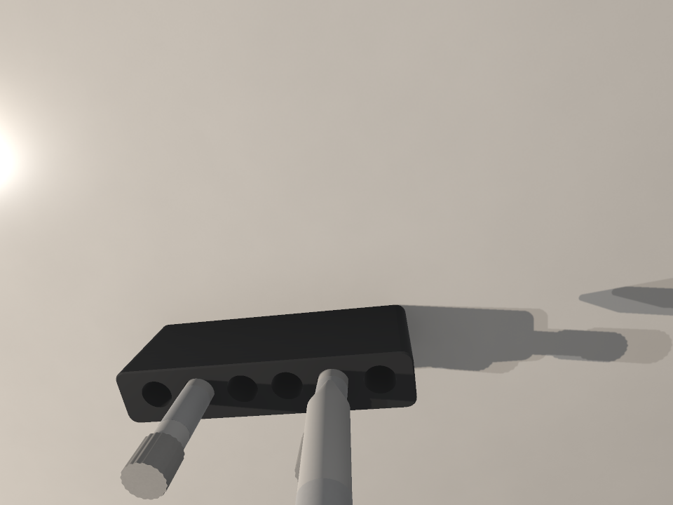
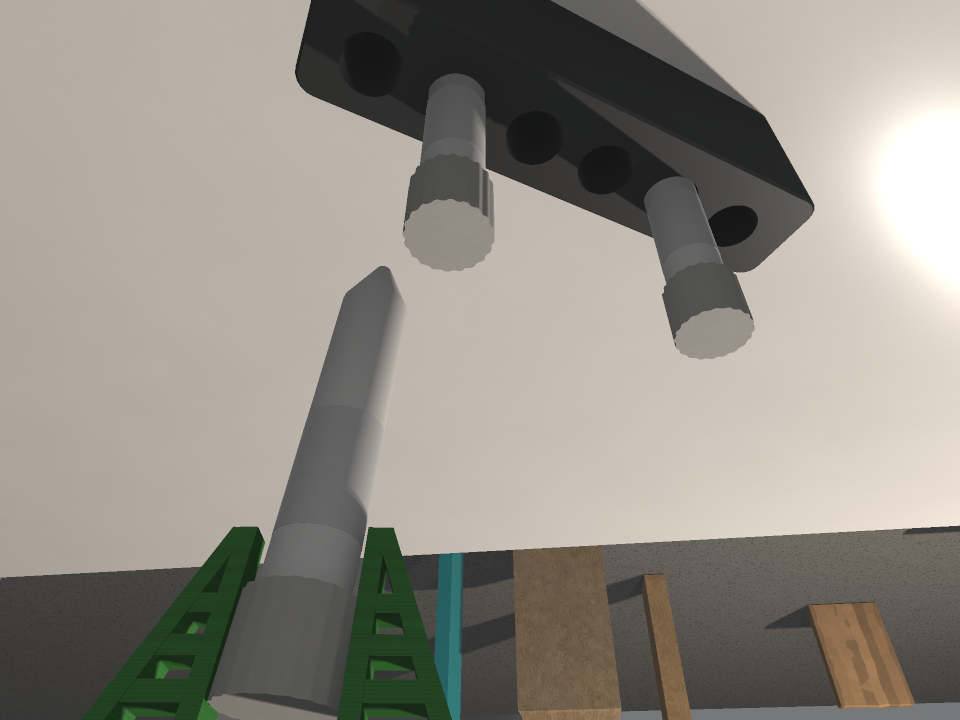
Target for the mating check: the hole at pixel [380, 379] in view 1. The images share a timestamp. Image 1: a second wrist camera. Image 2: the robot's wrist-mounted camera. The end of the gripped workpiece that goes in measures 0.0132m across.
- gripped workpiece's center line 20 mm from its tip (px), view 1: (327, 429)
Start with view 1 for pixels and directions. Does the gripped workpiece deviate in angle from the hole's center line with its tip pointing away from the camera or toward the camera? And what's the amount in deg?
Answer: 1° toward
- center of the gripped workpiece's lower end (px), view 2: (383, 271)
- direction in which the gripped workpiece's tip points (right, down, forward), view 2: [0.04, -0.74, 0.68]
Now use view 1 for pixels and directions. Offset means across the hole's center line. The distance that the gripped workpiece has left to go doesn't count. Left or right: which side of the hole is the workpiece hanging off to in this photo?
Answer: left
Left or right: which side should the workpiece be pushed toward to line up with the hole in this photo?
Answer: right
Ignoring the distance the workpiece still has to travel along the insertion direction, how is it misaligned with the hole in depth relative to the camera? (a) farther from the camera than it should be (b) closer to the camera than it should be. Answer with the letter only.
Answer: b
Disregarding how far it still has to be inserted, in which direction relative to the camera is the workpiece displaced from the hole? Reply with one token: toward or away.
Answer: toward
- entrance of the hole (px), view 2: (370, 65)
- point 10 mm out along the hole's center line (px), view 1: (380, 395)
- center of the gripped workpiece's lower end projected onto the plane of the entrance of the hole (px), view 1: (337, 331)
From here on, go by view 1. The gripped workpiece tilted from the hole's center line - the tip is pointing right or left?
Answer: left
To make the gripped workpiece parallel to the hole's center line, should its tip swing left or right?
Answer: right
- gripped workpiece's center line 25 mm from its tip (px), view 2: (363, 355)
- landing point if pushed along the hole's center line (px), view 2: (398, 179)
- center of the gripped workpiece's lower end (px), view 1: (329, 384)
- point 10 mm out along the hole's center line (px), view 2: (365, 88)
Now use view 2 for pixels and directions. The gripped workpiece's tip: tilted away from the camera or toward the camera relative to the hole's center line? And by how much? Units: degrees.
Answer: 2° away
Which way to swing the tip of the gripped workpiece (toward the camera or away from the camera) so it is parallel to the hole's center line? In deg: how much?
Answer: 2° toward
